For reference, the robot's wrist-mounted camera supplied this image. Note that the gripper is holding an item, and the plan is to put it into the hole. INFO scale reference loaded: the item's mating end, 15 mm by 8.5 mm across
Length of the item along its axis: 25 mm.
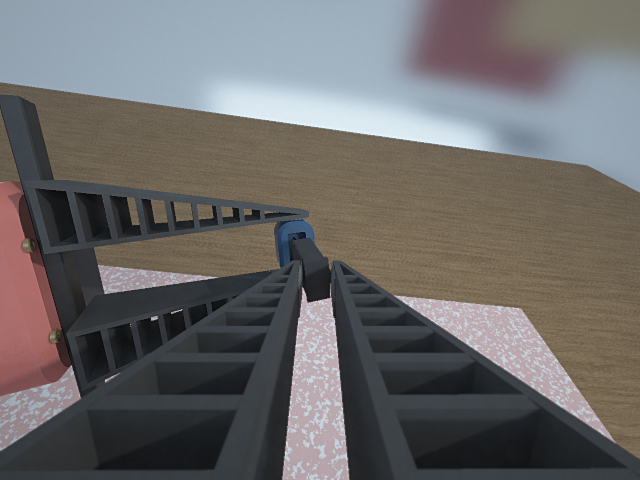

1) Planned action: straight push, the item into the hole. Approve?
Not yet. Tilt the item's back end 8 degrees up in the image, pivoting on its tip. Then push it straight in.
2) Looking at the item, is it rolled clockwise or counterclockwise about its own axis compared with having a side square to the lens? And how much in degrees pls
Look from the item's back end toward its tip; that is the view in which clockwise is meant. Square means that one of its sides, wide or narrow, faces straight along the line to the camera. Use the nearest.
22 degrees clockwise
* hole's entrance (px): (298, 248)
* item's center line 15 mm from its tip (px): (310, 268)
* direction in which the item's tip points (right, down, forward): [-0.27, -0.34, 0.90]
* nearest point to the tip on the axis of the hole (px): (302, 254)
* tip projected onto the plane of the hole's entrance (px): (298, 248)
